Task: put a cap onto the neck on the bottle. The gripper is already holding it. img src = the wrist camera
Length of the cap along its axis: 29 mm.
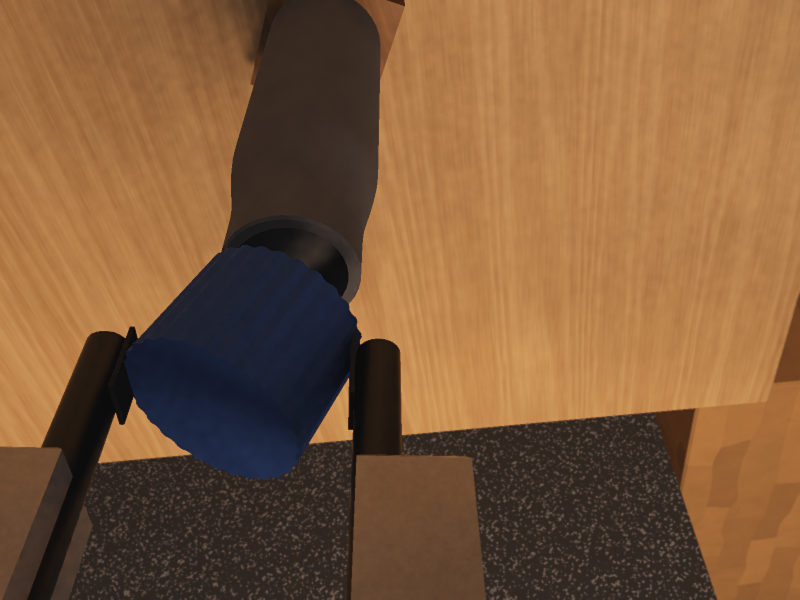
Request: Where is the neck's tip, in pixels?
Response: [290, 274]
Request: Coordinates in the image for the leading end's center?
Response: [281, 317]
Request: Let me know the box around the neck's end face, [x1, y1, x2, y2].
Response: [221, 219, 357, 323]
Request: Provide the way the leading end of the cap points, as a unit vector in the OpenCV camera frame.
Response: [0.38, -0.63, 0.68]
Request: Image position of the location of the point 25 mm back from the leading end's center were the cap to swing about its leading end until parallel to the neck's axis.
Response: [267, 404]
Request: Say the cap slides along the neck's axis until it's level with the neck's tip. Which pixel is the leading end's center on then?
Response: [288, 269]
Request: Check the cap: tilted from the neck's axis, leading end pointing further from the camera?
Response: no
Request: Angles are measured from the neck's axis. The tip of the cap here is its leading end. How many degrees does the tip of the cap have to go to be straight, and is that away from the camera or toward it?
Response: 6°, away from the camera
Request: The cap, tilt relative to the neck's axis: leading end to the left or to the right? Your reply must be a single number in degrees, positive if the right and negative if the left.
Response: 22
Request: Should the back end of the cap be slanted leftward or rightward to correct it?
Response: It should be slanted rightward.
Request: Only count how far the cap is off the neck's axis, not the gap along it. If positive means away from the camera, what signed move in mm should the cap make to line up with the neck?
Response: +2 mm
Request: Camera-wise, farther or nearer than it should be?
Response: Nearer
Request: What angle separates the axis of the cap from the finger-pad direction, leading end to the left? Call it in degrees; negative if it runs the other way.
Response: -23
